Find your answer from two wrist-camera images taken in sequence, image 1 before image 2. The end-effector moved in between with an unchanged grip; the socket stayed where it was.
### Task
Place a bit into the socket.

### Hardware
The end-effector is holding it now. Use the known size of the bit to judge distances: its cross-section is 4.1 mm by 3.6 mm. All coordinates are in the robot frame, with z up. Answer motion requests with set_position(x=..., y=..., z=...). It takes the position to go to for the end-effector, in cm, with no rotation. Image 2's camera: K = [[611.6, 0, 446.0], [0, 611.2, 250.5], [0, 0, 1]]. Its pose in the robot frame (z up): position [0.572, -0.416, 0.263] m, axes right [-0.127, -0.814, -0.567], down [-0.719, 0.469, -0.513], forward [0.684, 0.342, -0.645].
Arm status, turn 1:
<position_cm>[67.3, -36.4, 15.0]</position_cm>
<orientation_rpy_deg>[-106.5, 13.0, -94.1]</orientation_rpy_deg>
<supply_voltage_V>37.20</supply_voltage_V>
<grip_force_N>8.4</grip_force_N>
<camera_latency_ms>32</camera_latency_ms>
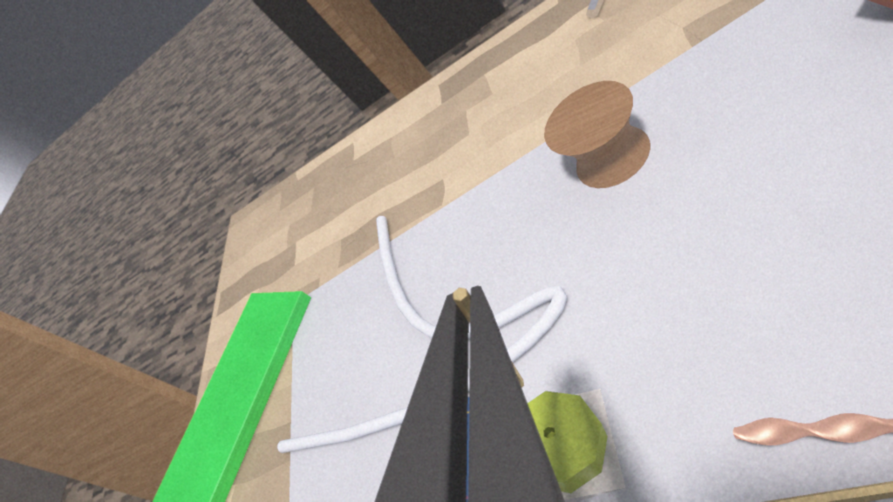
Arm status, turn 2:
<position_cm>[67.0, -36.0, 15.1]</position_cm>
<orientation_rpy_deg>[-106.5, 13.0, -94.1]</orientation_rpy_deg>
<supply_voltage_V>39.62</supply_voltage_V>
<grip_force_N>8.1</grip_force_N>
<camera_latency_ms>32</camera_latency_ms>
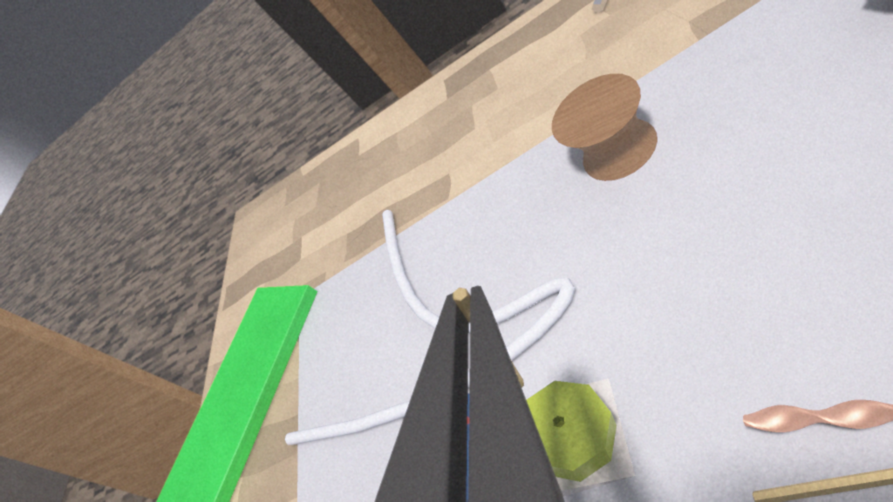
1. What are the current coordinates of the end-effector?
[67.0, -36.0, 15.1]

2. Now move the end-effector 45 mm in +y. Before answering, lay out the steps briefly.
Now at [67.0, -36.0, 15.1]
Move by [0.0, 4.5, 0.0]
x: 67.0 + 0.0 = 67.0
y: -36.0 + 4.5 = -31.5
z: 15.1 + 0.0 = 15.1
=> set_position(x=67.0, y=-31.5, z=15.1)

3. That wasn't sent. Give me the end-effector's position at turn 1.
[67.3, -36.4, 15.0]
